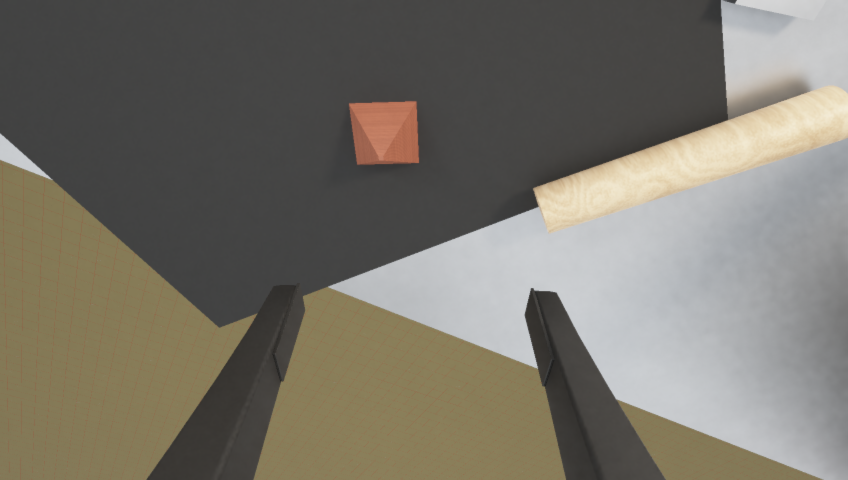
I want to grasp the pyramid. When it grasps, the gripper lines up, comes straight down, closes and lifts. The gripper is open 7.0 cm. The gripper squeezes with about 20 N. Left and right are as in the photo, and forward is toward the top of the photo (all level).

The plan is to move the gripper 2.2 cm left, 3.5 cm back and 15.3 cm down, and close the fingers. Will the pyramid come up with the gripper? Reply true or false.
false

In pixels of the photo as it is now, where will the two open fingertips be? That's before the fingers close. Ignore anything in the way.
(331, 168) and (440, 171)

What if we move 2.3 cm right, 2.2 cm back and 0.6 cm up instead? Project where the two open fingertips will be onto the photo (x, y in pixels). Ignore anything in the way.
(378, 357) and (589, 361)

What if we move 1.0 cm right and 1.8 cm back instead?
(341, 334) and (548, 339)

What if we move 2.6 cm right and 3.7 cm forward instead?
(380, 194) and (648, 201)

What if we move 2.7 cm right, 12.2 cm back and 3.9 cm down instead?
(405, 406) and (530, 408)
